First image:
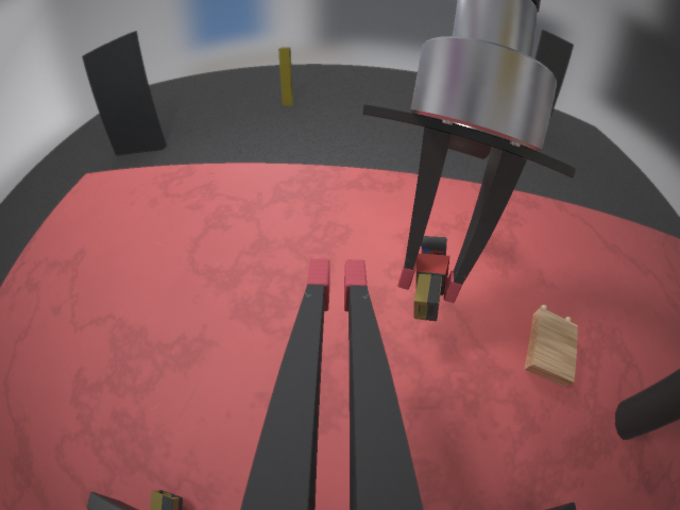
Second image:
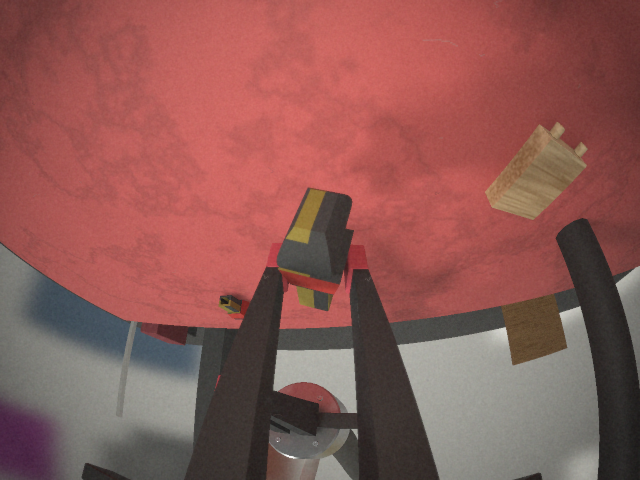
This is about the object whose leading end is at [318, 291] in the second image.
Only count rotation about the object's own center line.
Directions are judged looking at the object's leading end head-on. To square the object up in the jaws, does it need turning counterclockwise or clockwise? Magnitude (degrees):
Clockwise, 15 deg
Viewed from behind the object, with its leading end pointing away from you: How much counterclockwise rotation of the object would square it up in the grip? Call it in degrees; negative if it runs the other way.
15
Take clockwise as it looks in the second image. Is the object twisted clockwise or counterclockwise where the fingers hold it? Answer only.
Clockwise
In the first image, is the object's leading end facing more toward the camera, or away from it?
Toward
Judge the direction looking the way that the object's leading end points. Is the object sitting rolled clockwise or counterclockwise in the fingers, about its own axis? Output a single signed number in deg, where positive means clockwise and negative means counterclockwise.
15
